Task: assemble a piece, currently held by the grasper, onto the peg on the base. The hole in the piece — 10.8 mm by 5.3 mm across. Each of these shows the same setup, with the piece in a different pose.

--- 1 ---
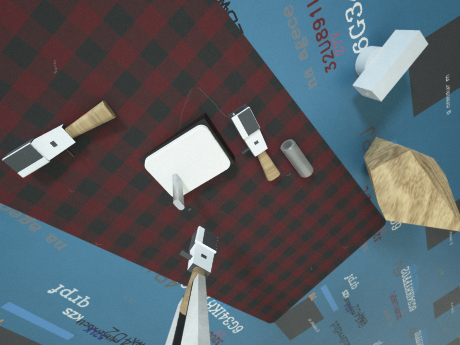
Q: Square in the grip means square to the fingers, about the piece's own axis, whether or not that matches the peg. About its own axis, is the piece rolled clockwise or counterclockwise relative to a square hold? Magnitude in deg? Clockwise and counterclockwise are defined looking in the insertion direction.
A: 3.1 degrees clockwise
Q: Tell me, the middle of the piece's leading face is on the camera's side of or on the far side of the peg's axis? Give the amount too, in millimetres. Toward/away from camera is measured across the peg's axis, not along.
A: 28 mm to the far side
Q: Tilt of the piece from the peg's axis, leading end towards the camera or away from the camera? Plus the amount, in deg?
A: 16.0 degrees away
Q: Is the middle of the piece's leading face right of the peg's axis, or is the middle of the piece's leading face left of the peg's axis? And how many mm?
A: 16 mm right
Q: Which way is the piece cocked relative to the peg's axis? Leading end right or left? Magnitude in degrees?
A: 10.4 degrees right
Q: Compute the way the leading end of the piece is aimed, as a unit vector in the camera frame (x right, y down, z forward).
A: [0.00, -0.29, 0.96]

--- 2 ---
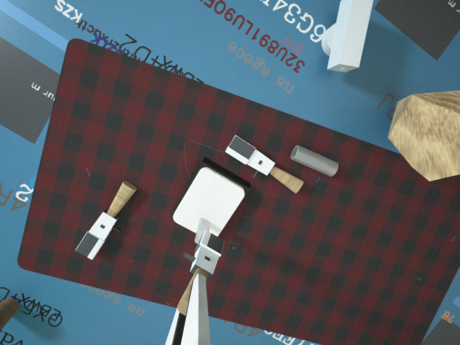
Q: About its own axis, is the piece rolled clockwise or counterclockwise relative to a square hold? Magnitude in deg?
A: 0.0 degrees
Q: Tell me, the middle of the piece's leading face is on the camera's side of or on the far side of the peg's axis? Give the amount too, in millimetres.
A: 4 mm to the camera's side
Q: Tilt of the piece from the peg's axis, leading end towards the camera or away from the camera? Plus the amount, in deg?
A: 2.5 degrees away
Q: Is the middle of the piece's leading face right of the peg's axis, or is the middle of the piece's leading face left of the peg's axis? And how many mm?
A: 8 mm right
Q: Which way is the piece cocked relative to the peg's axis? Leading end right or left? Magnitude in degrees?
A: 5.5 degrees right
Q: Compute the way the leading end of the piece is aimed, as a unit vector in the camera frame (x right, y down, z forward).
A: [0.09, -0.24, 0.97]

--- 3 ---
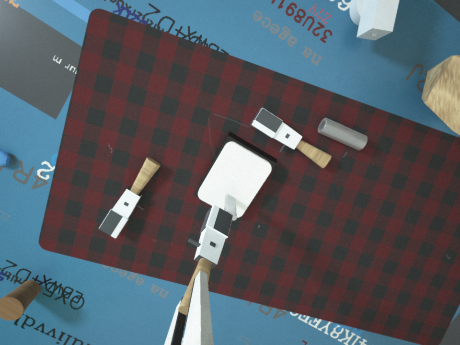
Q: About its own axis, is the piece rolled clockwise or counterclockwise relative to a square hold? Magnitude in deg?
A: 3.3 degrees clockwise
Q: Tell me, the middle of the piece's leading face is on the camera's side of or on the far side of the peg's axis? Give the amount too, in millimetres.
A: 3 mm to the camera's side
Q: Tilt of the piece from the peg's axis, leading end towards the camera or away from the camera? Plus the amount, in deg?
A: 18.7 degrees towards
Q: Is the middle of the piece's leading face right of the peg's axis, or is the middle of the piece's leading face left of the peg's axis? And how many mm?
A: 8 mm left
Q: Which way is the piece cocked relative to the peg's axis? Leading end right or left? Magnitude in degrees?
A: 9.5 degrees right
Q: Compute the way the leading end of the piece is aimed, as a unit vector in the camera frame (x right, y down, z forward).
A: [0.18, -0.57, 0.80]

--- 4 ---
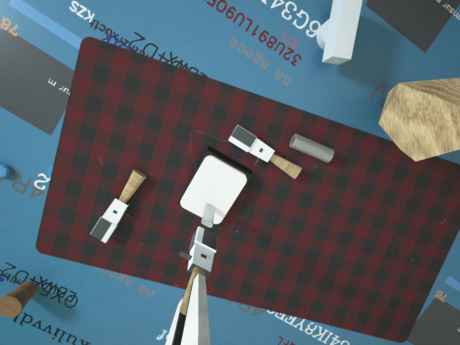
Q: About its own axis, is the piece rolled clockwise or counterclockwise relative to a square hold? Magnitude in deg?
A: 0.0 degrees
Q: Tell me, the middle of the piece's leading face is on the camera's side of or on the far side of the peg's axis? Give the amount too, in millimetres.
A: 0 mm
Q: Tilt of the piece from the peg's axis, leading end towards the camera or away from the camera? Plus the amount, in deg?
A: 0.0 degrees
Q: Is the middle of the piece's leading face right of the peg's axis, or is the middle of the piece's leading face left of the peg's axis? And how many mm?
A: 0 mm
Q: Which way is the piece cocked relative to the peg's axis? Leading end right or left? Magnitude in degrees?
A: 0.0 degrees
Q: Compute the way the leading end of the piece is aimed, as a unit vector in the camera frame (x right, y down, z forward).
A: [0.00, -0.29, 0.96]

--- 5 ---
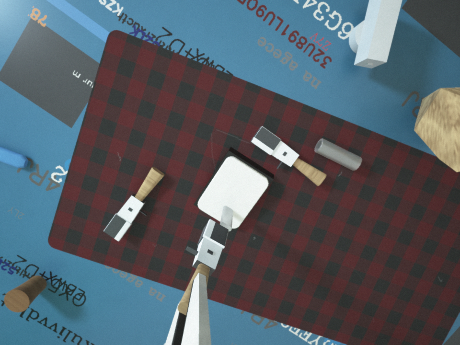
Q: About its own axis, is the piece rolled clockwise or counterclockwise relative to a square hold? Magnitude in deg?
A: 0.1 degrees clockwise
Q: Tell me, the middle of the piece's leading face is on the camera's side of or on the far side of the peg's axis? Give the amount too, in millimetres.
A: 2 mm to the camera's side
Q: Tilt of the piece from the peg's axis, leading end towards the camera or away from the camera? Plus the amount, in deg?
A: 7.6 degrees towards
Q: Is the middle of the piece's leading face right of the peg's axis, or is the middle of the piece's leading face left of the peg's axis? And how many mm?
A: 7 mm left
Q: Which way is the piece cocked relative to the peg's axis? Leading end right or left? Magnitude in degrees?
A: 3.9 degrees right
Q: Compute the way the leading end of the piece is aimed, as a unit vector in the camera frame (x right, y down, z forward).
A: [0.13, -0.37, 0.92]

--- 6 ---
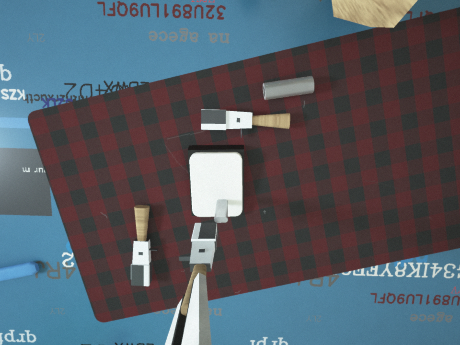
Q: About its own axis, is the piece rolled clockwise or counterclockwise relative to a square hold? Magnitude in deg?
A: 31.8 degrees counterclockwise
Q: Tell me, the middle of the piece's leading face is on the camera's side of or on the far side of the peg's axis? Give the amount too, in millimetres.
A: 7 mm to the far side
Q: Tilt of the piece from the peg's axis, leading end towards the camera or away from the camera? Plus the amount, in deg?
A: 5.2 degrees towards
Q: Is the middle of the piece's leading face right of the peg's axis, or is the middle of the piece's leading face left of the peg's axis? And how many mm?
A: 10 mm left
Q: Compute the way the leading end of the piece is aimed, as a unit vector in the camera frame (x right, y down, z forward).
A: [0.01, -0.38, 0.93]

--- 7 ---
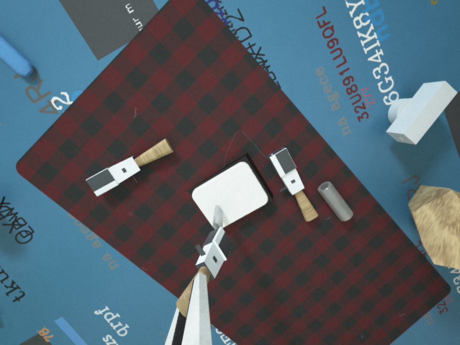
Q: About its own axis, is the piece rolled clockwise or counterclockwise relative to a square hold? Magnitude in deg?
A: 28.5 degrees clockwise
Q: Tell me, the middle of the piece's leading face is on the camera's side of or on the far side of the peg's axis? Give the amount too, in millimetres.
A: 3 mm to the far side
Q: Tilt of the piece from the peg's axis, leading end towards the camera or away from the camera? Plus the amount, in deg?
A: 0.5 degrees away
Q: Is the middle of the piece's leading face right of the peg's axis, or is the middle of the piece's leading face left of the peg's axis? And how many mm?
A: 3 mm right
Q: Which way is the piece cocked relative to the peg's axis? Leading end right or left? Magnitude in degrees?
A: 11.9 degrees right
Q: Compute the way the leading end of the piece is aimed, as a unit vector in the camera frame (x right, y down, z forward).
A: [0.21, -0.26, 0.94]

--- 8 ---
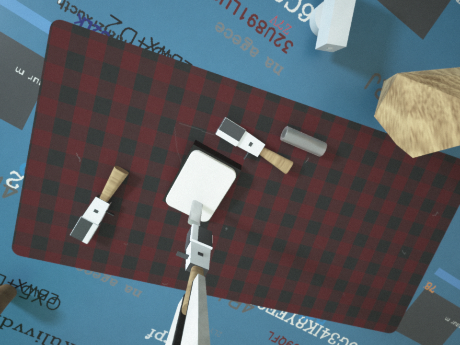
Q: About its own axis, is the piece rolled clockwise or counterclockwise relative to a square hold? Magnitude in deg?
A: 2.1 degrees counterclockwise
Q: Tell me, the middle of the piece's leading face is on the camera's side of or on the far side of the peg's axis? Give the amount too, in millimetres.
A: 2 mm to the far side
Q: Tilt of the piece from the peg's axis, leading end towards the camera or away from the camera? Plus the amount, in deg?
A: 0.8 degrees away
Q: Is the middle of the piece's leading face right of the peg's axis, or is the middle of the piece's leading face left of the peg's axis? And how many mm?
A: 5 mm right
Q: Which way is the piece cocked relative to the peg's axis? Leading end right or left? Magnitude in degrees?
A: 1.8 degrees left
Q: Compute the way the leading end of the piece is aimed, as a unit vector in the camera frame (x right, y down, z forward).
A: [-0.07, -0.33, 0.94]
